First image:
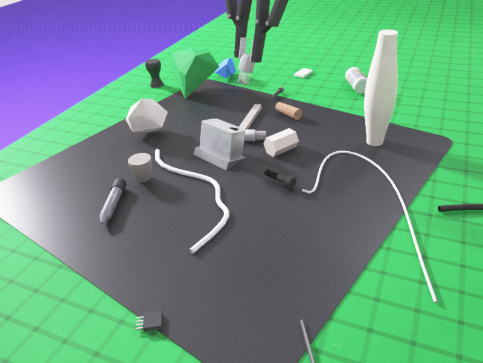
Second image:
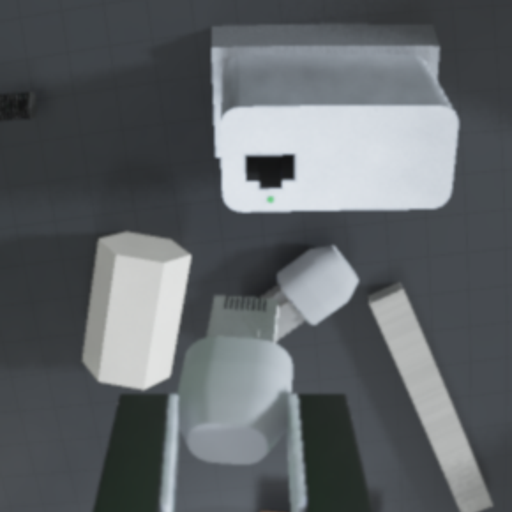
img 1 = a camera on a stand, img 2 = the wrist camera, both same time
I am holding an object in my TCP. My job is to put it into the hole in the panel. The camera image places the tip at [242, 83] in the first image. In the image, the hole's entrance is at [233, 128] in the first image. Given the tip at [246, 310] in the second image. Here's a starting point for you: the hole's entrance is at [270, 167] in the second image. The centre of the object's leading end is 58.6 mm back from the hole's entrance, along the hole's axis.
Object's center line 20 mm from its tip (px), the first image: [246, 66]
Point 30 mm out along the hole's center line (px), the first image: [236, 105]
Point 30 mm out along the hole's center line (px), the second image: [275, 231]
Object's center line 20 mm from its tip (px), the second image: [235, 385]
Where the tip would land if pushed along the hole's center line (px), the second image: [243, 167]
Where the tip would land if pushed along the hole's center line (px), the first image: [237, 130]

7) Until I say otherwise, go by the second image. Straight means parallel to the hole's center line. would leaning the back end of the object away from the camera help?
no

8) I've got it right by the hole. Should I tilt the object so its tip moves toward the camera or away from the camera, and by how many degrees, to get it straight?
Tip away from the camera, 2.2°

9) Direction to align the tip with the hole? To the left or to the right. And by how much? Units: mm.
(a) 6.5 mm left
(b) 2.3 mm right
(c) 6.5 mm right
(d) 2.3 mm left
c

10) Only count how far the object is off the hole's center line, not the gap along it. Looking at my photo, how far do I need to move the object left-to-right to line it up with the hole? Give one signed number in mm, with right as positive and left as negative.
+6.5 mm

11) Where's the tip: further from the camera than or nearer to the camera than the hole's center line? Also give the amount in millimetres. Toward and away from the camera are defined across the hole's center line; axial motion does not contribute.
0.6 mm nearer
